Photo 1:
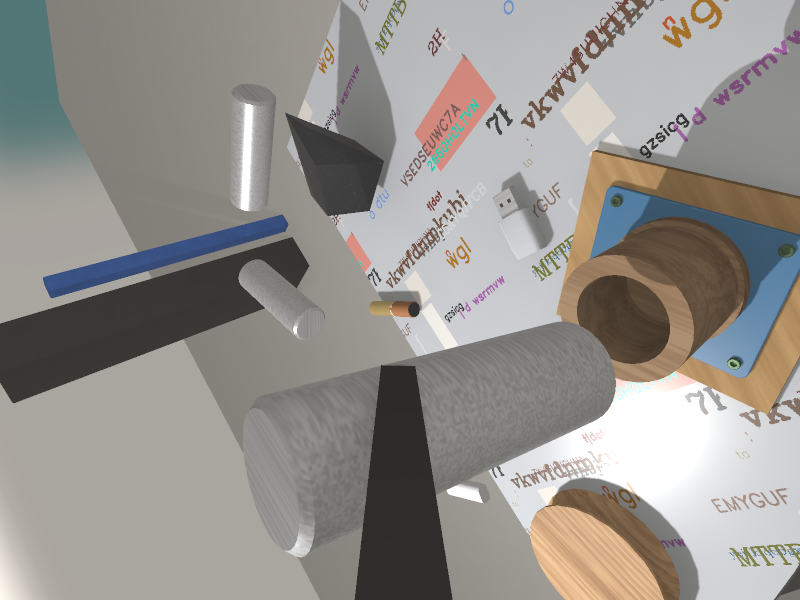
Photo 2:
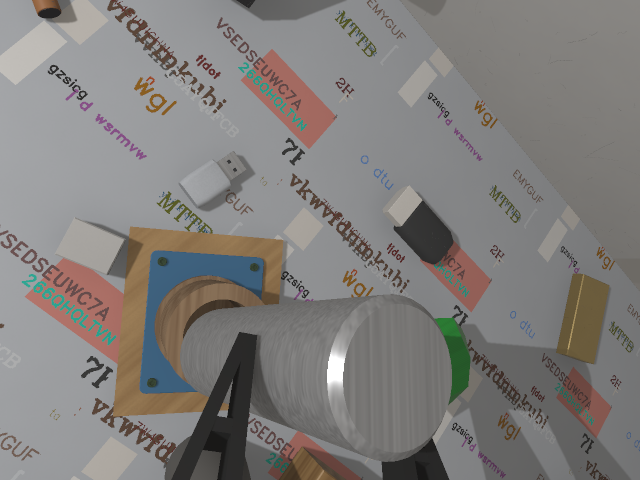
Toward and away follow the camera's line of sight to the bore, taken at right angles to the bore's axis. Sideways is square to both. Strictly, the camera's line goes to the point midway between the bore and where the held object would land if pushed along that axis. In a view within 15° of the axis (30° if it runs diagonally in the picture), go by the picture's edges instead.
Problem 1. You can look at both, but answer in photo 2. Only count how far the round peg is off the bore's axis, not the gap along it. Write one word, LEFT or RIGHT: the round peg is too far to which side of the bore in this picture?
LEFT
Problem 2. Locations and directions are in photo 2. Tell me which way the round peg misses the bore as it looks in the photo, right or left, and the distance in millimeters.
Left, 5.3 millimeters
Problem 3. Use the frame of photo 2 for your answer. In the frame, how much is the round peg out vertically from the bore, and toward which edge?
0.7 mm, toward the bottom edge
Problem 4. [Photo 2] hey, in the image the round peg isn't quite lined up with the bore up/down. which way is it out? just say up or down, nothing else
down
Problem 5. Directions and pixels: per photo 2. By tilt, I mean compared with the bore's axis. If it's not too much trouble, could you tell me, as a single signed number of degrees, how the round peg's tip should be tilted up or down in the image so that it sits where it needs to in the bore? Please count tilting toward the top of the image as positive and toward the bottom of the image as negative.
+7°
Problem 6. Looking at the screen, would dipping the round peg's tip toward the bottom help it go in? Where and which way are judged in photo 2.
No
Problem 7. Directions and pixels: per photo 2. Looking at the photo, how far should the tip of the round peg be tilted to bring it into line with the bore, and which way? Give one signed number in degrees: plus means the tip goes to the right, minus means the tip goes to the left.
10°
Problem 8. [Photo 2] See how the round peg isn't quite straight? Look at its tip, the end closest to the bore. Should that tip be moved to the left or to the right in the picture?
Right
